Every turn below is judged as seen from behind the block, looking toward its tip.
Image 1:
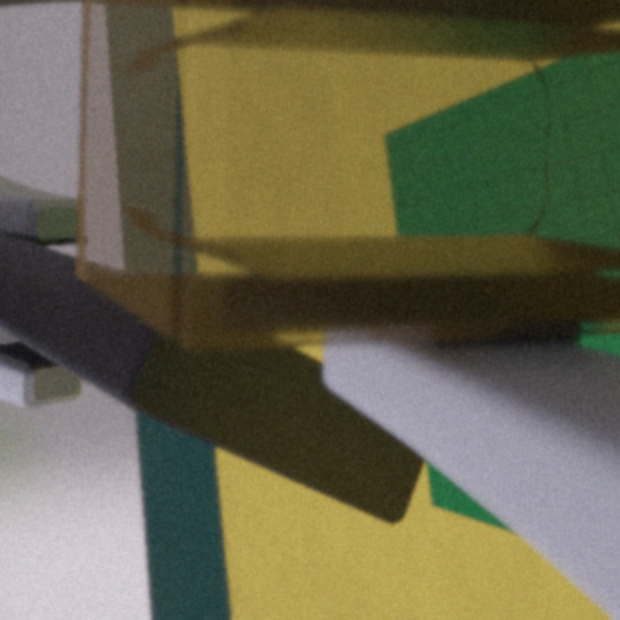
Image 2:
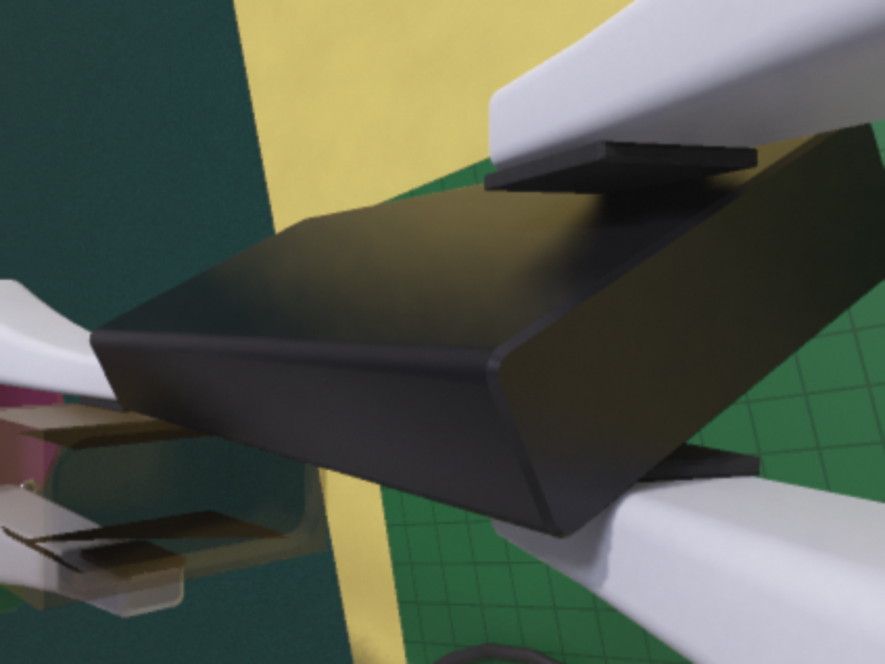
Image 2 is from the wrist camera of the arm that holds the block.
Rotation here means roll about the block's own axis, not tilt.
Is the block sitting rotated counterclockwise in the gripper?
Yes

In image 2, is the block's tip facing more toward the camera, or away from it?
Away
